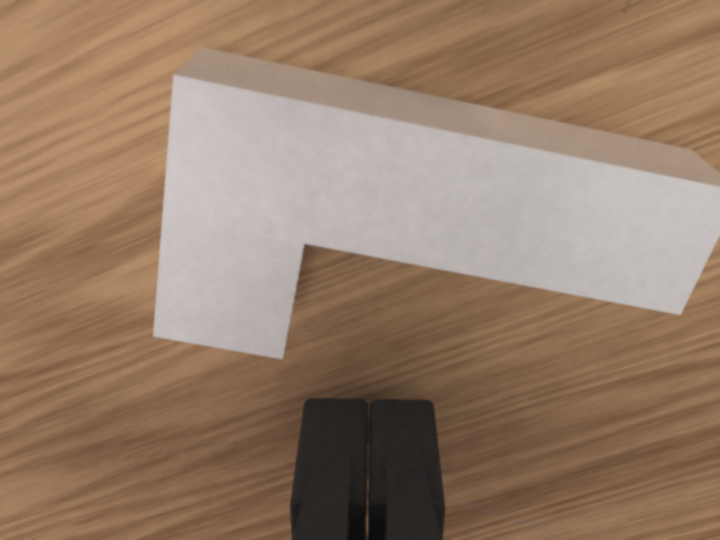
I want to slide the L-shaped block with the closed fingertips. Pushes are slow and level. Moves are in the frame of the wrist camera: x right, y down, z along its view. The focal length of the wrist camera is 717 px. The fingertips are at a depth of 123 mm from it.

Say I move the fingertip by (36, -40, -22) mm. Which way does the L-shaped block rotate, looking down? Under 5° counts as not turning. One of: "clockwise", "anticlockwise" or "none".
anticlockwise
